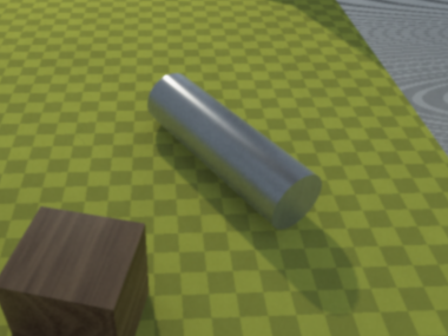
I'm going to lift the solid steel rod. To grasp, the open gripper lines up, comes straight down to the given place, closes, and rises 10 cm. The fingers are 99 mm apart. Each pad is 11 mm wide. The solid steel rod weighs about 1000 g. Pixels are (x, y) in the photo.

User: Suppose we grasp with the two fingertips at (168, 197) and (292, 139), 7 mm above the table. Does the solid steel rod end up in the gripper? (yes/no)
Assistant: yes
